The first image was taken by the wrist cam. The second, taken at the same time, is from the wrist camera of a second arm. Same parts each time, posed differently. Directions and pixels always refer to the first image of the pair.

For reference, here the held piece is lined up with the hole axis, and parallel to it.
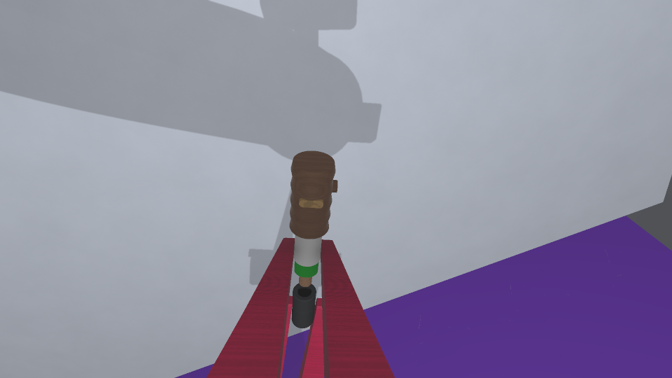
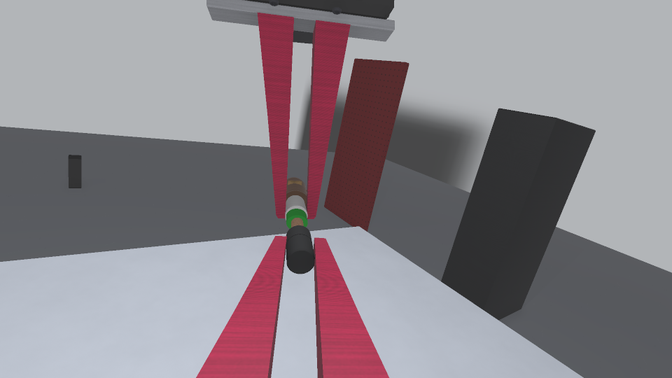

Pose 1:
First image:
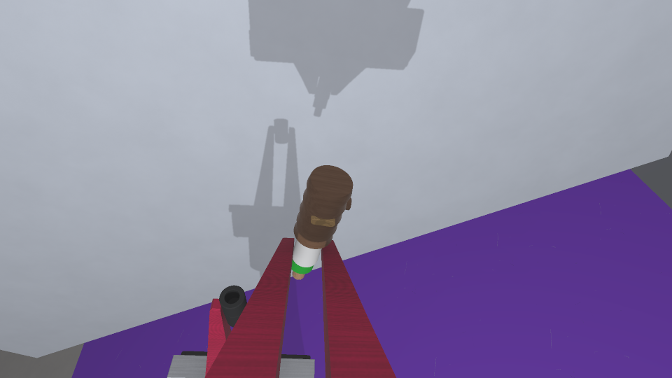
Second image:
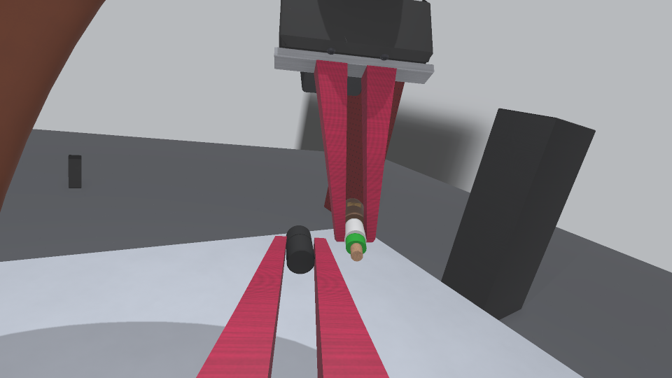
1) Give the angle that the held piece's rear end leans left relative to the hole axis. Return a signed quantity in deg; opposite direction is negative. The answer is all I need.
-9.2
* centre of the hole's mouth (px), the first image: [232, 296]
